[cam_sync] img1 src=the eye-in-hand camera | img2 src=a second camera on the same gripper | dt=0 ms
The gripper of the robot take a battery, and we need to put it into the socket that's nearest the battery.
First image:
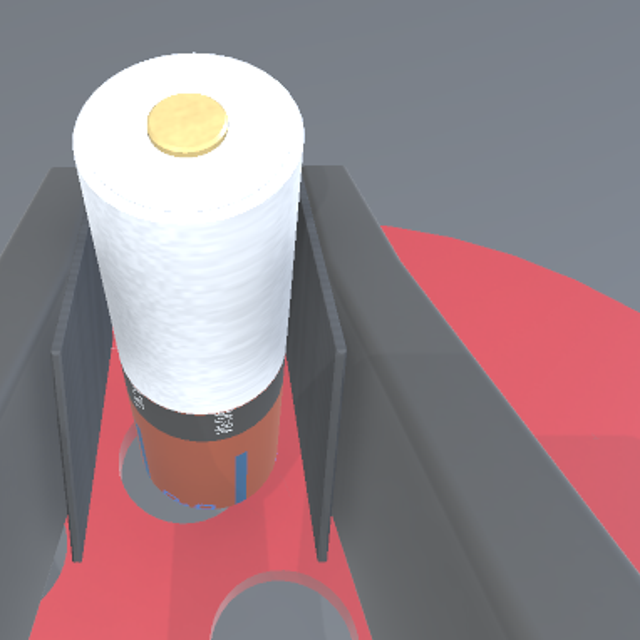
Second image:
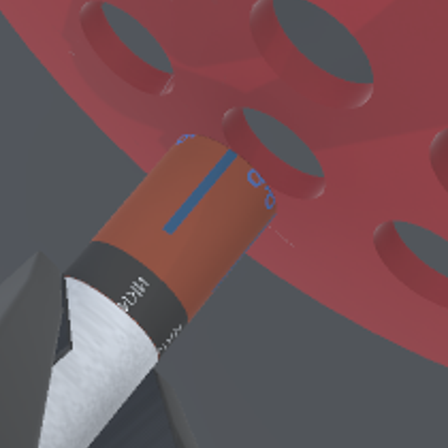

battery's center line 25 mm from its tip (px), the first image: (203, 367)
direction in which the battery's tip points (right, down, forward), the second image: [0.63, -0.74, 0.24]
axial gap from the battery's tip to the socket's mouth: 10.4 mm
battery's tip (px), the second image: (226, 177)
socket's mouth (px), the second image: (272, 154)
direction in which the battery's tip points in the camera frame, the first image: [0.05, 0.56, 0.83]

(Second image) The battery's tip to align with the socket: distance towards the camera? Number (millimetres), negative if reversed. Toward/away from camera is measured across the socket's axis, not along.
-3.1

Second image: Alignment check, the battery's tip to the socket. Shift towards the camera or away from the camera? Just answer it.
away
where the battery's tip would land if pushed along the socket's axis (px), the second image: (263, 135)
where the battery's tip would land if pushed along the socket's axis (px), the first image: (209, 470)
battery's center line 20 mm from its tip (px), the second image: (154, 263)
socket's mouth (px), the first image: (184, 458)
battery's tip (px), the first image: (209, 444)
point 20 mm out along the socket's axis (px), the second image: (202, 235)
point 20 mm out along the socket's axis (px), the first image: (180, 405)

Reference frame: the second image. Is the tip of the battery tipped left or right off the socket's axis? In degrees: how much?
1° left

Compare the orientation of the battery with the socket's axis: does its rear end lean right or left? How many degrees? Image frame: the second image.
1° right

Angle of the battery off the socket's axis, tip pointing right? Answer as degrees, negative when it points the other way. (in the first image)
1
